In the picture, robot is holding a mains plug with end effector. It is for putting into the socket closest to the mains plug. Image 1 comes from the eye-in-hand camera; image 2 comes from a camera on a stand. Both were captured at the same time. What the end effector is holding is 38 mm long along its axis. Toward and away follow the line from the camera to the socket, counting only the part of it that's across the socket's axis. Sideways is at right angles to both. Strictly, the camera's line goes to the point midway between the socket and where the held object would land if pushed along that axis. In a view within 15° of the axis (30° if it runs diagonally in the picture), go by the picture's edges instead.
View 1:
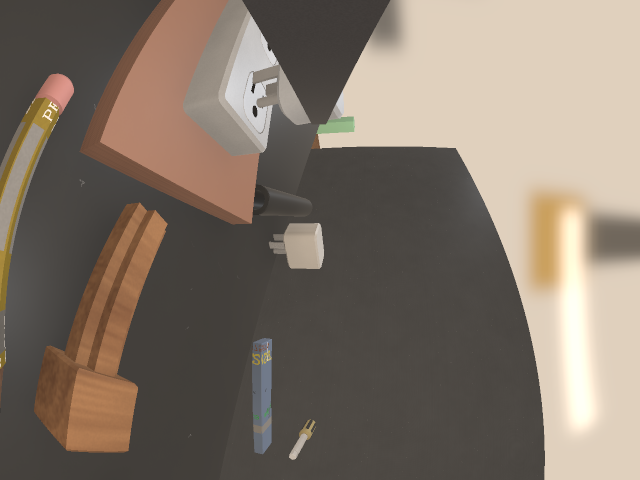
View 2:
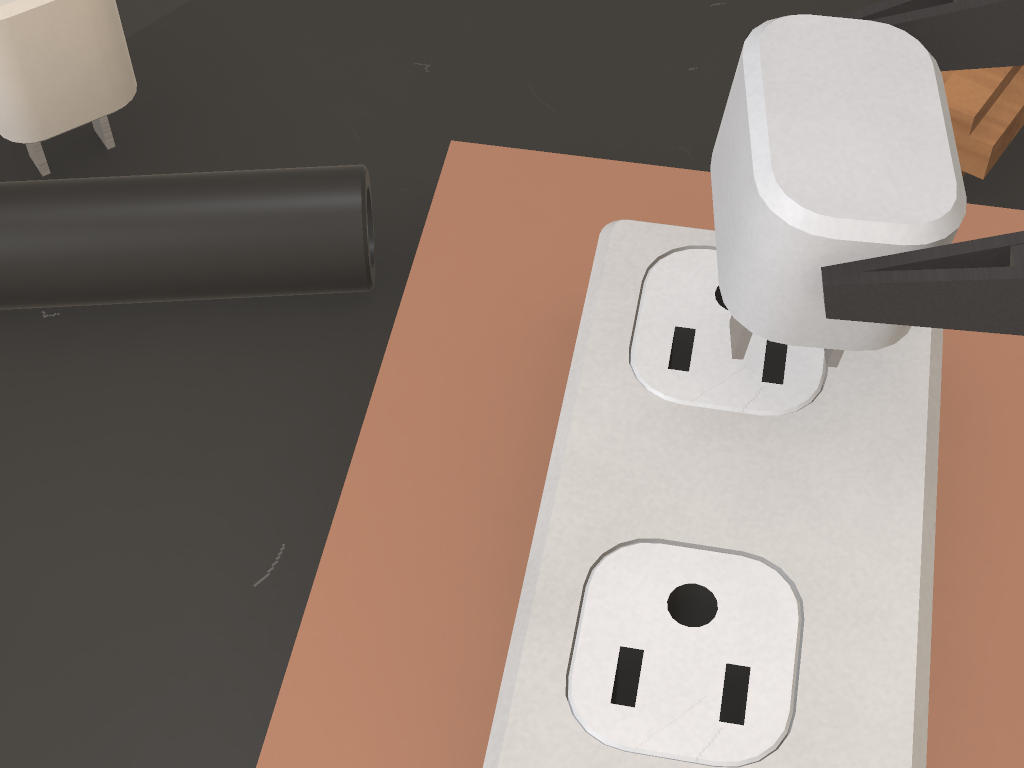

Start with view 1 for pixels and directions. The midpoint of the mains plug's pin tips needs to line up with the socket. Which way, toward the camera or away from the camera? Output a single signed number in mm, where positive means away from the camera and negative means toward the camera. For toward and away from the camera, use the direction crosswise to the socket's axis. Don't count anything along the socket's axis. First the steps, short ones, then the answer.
View 1: leading end at (259, 93), socket at (256, 102)
View 2: leading end at (779, 316), socket at (732, 326)
Let g be the gap along the axis, d the offset away from view 1's camera, and s the offset downward in view 1
s ≈ -4.3 mm
In view 1 it looks 1.7 mm out along the axis: 0.92 g + 0.38 d + 0.01 s = 1.7
In view 2 it looks 2.2 mm out along the axis: 0.65 g - 0.51 d + 0.56 s = 2.2
Solving: g = 3.7 mm, d = -4.3 mm
=> +4.3
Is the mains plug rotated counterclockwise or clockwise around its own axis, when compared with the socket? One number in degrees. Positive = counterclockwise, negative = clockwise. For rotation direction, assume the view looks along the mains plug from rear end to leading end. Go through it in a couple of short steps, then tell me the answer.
Across its leading end, its midline runs from (258, 107) to (260, 79)
Matched to the socket, that would run from (256, 106) to (261, 81)
So it's rolled about 10° counterclockwise
=> +10
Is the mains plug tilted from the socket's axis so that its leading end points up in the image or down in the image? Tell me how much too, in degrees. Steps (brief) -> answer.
Leading end at (259, 93)
10 mm back along its center line: (277, 88)
If it were straight, that would be at (278, 89)
The difference has a component of 1.8 px up in the image
At about 2.05 px/mm, that's 1.8 / 2.05 = 0.9 mm
Its rear end leans asin(0.9 / 10) = 5° that way, so its leading end points down in the image
=> down, 5 deg
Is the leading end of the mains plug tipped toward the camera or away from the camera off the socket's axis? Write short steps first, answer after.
Leading end at (259, 93)
10 mm back along its center line: (277, 88)
If it were straight, that would be at (278, 89)
The difference has a component of 0.6 px toward the camera
At about 0.67 px/mm, that's 0.6 / 0.67 = 0.9 mm
Its rear end leans asin(0.9 / 10) = 5° that way, so its leading end points away from the camera
=> away
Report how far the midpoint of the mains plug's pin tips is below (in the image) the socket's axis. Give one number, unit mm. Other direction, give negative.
-4.3
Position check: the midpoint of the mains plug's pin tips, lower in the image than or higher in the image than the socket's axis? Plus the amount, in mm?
higher, 4.3 mm
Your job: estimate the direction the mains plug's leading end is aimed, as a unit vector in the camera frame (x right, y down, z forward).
[-0.95, 0.02, 0.31]
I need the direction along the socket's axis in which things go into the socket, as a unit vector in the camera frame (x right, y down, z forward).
[-0.98, 0.00, 0.19]
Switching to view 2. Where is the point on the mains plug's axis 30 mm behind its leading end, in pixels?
(837, 161)
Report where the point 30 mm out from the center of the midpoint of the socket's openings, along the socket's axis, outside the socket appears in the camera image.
(753, 169)
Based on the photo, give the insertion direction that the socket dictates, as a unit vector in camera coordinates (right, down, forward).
[0.02, 0.62, 0.78]
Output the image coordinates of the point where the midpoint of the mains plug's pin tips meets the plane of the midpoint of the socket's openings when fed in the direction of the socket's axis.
(776, 334)
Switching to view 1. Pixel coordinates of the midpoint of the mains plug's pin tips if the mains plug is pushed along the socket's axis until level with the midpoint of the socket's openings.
(252, 94)
